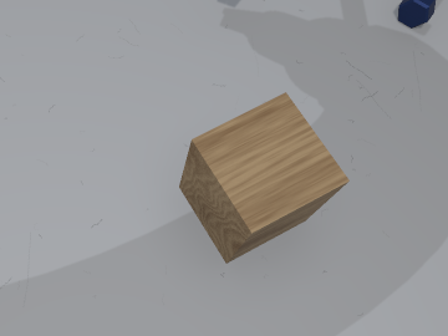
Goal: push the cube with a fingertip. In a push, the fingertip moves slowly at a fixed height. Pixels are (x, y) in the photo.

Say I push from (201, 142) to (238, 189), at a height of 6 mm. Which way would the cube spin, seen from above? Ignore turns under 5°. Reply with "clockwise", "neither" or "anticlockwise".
neither
